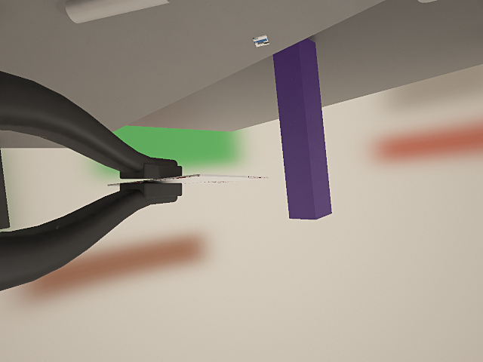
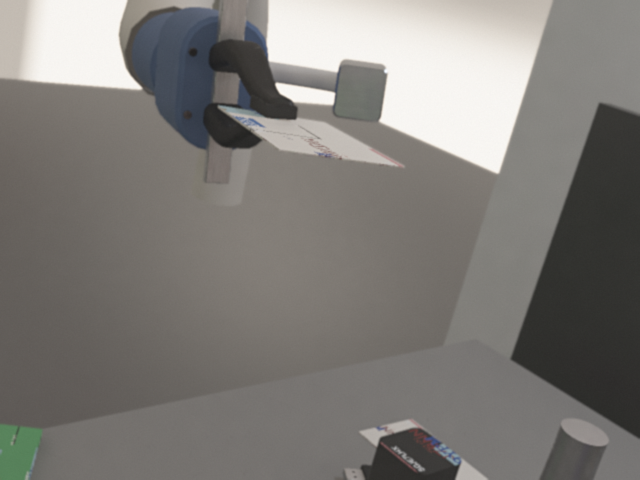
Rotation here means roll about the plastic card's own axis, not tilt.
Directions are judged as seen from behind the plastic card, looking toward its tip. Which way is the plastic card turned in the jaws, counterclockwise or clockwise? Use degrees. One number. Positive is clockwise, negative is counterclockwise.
-5

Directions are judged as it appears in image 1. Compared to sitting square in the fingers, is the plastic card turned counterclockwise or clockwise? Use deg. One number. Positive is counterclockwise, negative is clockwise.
5

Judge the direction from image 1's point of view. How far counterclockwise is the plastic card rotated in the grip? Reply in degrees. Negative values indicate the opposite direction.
5
